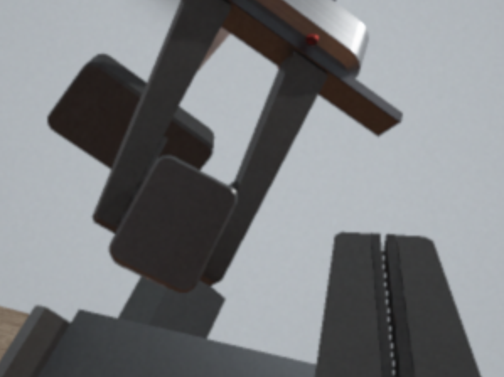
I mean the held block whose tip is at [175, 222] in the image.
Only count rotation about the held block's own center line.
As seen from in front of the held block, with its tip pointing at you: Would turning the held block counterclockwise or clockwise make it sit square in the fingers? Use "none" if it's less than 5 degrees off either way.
none
